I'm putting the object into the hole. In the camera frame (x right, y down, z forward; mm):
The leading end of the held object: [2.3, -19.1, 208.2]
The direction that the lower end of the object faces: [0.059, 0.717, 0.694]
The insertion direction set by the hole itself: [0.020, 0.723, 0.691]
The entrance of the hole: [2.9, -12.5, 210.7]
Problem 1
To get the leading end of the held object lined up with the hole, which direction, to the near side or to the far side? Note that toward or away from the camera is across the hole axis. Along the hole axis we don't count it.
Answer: Near side
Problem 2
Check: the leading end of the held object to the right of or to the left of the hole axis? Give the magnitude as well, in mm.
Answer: 0 mm
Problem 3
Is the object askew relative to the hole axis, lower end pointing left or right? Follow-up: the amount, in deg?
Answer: Right, 2 deg
